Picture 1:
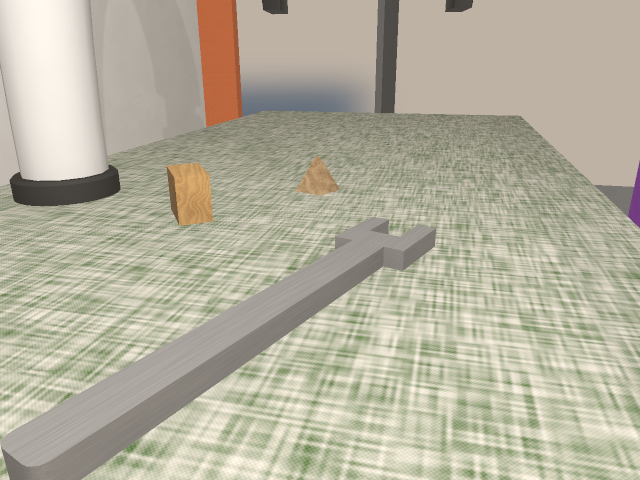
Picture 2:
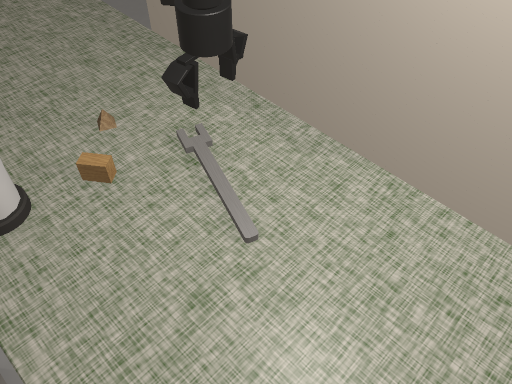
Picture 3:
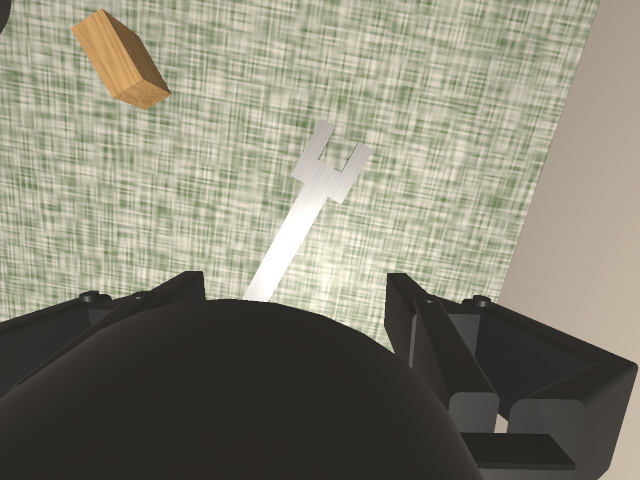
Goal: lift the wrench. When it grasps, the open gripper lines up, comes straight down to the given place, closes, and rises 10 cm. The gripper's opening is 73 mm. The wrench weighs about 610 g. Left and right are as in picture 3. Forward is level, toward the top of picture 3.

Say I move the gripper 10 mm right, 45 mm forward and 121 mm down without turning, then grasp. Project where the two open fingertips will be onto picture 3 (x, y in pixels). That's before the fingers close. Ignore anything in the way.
[276, 180] and [368, 180]

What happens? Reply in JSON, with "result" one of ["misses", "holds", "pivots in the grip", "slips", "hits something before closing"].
{"result": "misses"}
